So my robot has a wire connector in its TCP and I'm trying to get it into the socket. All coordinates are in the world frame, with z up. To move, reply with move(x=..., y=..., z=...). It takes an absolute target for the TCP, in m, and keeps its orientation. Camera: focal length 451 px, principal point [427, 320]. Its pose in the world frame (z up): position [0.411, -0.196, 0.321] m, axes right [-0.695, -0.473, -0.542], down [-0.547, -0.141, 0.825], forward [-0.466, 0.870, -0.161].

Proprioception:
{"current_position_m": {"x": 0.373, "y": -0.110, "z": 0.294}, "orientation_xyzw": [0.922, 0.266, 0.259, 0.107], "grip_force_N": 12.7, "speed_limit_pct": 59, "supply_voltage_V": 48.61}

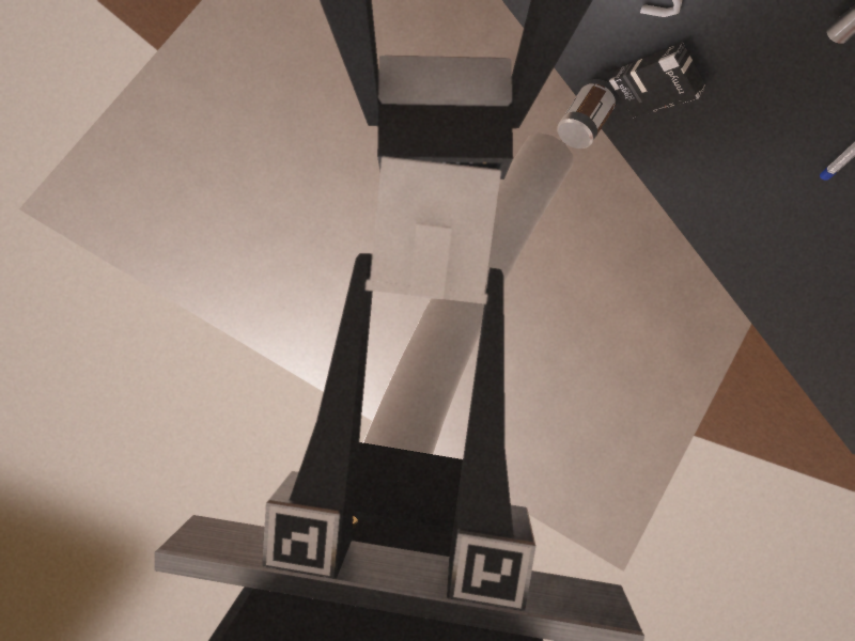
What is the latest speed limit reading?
59%
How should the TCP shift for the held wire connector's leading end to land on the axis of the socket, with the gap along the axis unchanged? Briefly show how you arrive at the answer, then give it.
Now at {"x": 0.373, "y": -0.110, "z": 0.294}
Move by {"x": -0.004, "y": 0.005, "z": -0.001}
x: 0.373 - 0.004 = 0.369
y: -0.110 + 0.005 = -0.105
z: 0.294 - 0.001 = 0.293
Answer: move(x=0.369, y=-0.105, z=0.293)
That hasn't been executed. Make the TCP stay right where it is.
move(x=0.373, y=-0.110, z=0.294)
